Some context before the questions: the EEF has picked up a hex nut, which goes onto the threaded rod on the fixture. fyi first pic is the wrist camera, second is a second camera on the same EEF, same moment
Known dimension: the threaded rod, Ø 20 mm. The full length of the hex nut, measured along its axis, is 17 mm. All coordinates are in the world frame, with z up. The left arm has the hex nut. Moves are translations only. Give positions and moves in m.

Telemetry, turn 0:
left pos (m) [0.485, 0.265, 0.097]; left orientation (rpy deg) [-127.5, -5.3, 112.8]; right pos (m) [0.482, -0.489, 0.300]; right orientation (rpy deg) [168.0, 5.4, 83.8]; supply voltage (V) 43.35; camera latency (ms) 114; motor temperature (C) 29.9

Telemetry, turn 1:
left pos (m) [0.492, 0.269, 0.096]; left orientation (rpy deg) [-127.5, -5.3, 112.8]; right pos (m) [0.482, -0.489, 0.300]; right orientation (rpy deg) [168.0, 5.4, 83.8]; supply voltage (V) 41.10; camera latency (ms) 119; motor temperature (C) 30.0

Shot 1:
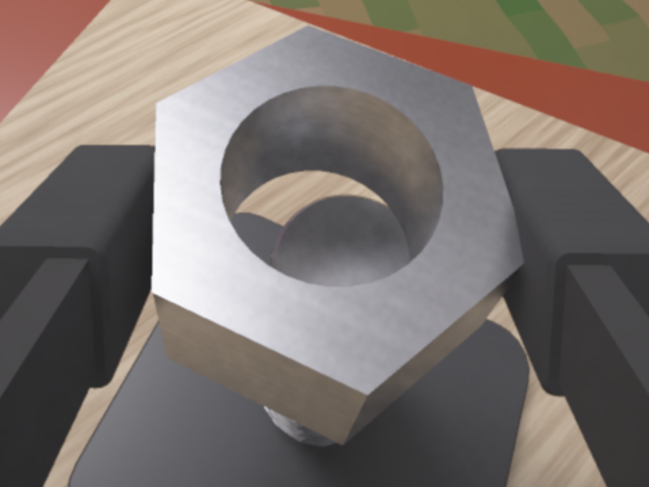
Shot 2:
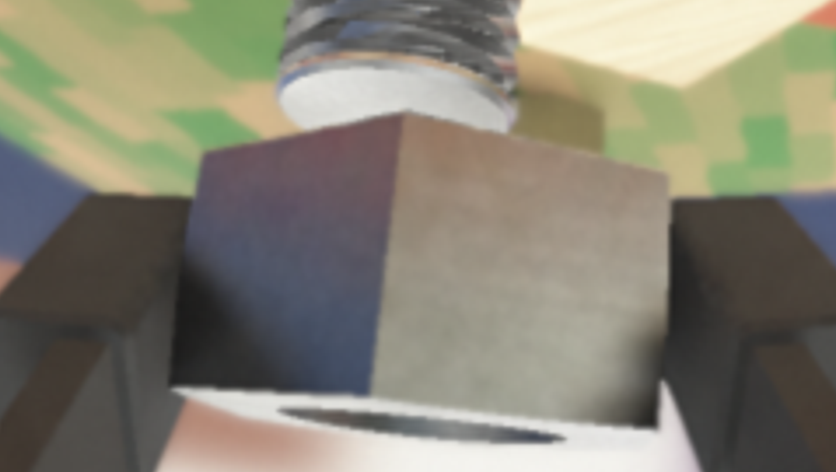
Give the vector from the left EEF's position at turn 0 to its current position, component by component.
[0.007, 0.004, -0.001]
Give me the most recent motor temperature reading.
30.0 C
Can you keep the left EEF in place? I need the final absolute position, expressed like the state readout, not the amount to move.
[0.492, 0.269, 0.096]
